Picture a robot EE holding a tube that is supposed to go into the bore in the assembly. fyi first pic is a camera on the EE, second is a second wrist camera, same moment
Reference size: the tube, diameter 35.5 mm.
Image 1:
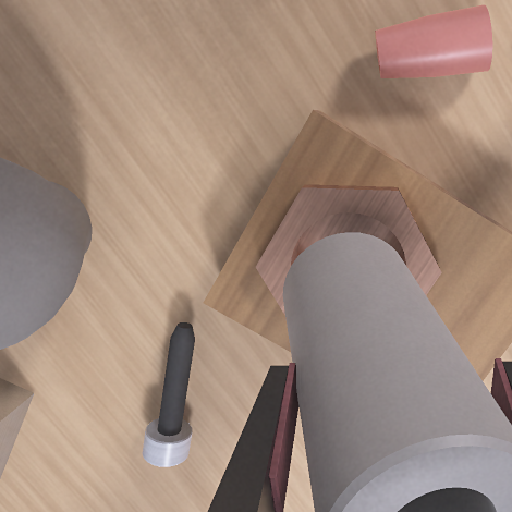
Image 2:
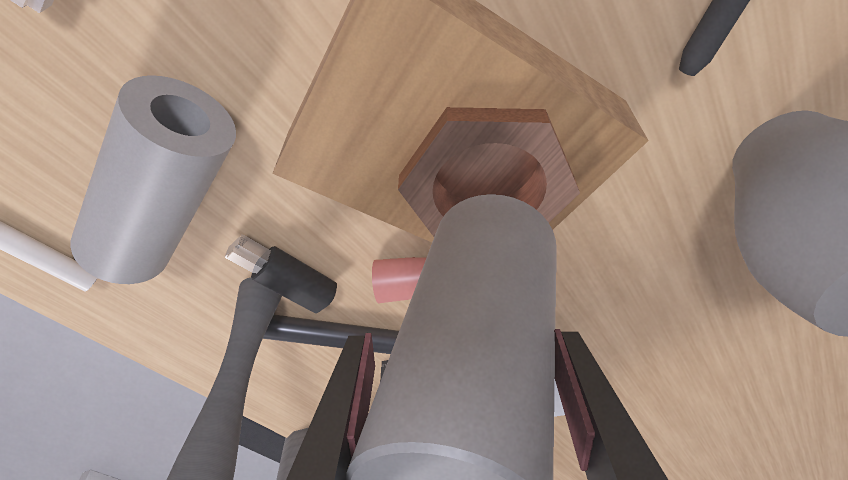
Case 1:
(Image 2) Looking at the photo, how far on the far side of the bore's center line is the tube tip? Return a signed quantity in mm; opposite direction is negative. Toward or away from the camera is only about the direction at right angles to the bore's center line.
0.8
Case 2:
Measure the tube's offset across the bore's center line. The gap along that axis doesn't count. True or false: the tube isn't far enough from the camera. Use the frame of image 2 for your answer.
False
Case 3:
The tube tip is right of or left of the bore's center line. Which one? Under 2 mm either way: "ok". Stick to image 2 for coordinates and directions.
ok
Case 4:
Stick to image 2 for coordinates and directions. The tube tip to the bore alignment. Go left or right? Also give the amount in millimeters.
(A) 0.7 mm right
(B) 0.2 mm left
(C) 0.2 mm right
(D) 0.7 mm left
A
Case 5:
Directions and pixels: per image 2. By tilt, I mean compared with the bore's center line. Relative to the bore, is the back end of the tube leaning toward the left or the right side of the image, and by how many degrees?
Toward the left side, 10 degrees
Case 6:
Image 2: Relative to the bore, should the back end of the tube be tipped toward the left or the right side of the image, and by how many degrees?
Toward the right side, 10 degrees
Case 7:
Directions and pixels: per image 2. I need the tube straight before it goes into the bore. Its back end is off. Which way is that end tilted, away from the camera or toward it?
Toward the camera.
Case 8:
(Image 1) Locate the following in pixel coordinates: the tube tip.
(347, 291)
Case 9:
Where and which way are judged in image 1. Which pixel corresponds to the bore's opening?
(348, 269)
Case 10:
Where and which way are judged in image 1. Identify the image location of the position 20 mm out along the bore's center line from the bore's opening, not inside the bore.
(346, 289)
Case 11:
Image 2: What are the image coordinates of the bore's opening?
(489, 191)
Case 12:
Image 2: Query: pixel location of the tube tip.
(494, 247)
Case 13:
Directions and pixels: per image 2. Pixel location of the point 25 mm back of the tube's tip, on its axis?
(483, 303)
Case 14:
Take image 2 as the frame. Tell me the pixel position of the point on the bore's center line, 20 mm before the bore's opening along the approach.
(495, 233)
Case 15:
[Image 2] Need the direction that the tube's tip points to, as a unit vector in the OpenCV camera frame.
[0.21, -0.56, 0.80]
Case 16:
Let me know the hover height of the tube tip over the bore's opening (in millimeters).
24.9
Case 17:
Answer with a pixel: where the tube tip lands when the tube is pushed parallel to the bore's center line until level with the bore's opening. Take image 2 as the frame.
(487, 193)
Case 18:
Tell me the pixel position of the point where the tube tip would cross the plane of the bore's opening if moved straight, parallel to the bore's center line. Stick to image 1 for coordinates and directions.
(350, 267)
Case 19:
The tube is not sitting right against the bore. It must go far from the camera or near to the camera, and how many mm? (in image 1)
Far from the camera, by 0.9 mm.
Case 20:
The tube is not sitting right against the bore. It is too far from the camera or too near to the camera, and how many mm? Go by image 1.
Too near to the camera, by 0.9 mm.
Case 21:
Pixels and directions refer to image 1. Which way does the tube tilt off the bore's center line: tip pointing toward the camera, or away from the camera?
toward
